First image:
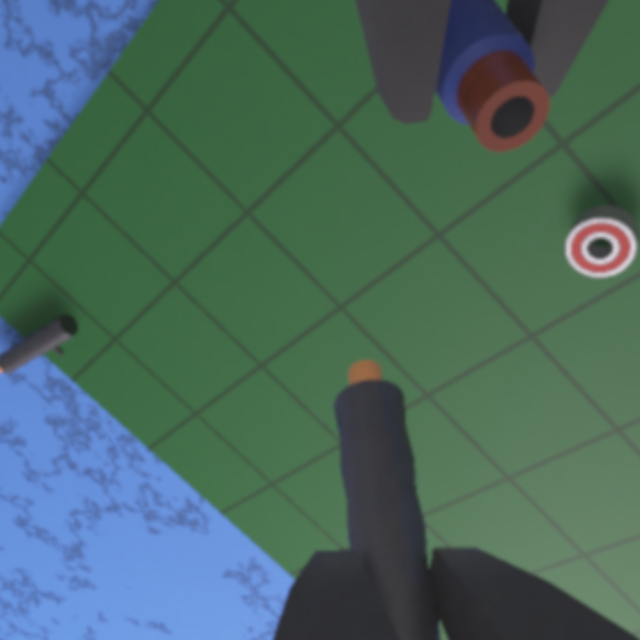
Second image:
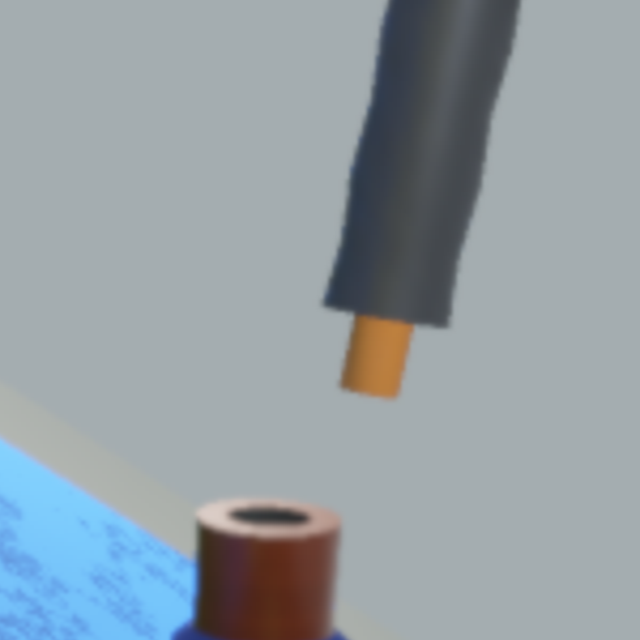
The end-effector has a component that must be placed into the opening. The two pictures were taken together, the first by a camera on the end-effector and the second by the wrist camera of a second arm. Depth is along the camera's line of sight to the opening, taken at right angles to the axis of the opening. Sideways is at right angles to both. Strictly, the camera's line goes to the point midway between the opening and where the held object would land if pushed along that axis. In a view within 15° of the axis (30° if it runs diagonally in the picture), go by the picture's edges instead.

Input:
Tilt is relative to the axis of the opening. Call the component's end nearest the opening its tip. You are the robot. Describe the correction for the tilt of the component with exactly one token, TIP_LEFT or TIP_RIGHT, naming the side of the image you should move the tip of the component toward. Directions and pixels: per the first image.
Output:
TIP_LEFT
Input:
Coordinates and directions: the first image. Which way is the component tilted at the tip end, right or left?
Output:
Right
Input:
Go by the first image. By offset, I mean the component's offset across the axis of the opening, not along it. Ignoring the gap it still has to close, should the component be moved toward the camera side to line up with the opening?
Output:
Yes
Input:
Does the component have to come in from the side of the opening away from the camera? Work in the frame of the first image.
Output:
Yes
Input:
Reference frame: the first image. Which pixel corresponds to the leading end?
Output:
(364, 370)
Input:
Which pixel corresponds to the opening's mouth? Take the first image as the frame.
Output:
(512, 117)
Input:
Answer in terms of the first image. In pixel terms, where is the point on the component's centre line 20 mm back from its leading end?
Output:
(377, 467)
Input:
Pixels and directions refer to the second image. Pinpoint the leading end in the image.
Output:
(368, 393)
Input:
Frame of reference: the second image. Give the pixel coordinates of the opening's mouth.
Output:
(269, 516)
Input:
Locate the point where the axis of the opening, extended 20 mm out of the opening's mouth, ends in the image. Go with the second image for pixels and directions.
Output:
(286, 224)
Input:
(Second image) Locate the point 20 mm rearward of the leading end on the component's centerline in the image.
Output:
(416, 171)
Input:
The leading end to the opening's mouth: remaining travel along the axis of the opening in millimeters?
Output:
0.6 mm
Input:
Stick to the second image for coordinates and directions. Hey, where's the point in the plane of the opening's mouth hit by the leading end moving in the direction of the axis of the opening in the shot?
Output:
(367, 399)
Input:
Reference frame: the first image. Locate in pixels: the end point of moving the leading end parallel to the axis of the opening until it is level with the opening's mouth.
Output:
(363, 368)
